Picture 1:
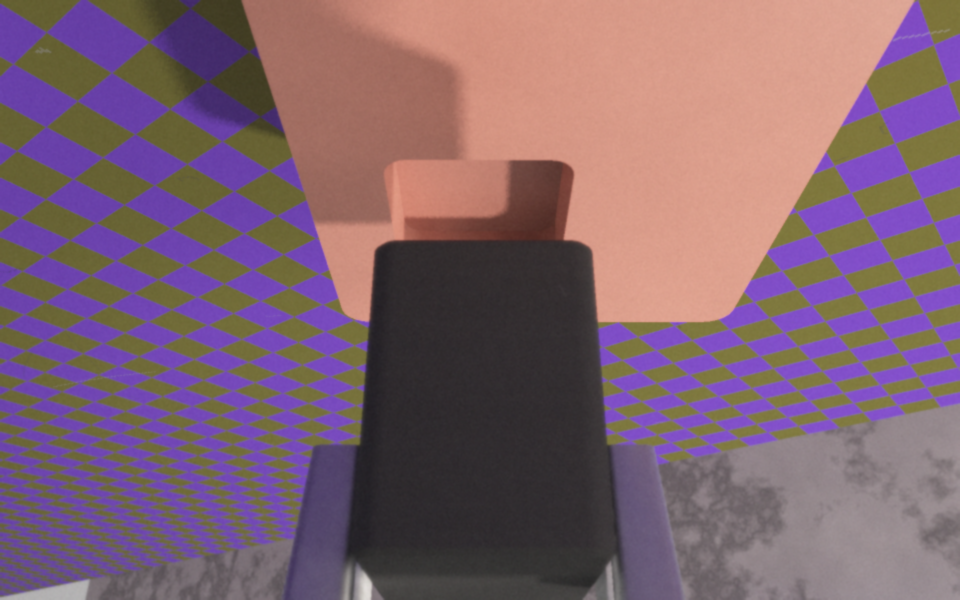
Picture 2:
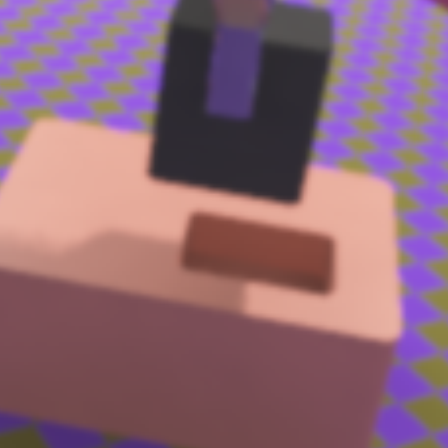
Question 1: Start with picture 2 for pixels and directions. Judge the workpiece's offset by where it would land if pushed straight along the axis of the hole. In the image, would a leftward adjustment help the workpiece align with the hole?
No
